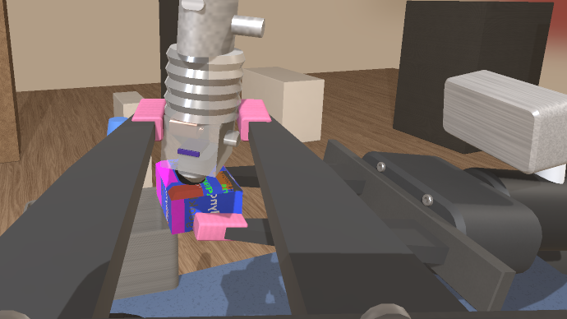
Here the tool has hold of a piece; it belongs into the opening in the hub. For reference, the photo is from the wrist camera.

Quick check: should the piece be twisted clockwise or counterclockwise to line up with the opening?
counterclockwise
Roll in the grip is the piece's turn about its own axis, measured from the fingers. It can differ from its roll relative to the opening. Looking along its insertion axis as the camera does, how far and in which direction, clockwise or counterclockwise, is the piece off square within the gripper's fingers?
It's 17.1° clockwise off square in the fingers.
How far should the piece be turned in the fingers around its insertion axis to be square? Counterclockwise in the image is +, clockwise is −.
17.1°
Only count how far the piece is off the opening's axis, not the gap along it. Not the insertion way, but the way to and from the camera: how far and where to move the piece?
30.4 mm farther from the camera
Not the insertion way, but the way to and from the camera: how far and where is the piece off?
30.4 mm too close to the camera
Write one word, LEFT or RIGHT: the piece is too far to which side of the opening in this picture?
RIGHT
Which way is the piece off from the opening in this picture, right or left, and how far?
Right, 2.5 mm
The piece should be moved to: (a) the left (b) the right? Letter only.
a
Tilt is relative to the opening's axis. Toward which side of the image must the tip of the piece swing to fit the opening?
Right
